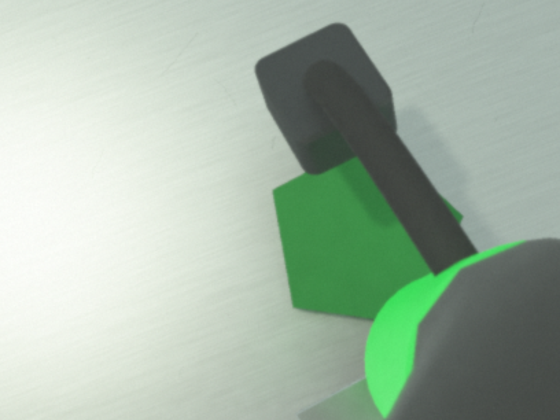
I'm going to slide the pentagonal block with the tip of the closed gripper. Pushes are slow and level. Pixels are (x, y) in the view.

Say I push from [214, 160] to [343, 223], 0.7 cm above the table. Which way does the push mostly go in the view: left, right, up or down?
right

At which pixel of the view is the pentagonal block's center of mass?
[362, 235]

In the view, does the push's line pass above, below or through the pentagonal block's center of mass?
Through it

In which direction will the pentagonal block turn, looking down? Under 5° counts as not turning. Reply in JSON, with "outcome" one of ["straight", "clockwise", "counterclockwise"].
{"outcome": "straight"}
